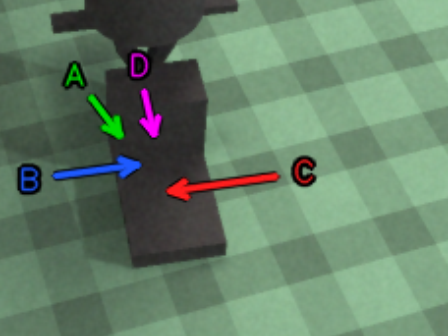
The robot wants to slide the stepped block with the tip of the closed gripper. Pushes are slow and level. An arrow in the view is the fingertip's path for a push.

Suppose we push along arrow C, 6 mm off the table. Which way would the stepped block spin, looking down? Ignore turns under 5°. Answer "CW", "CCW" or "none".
CW
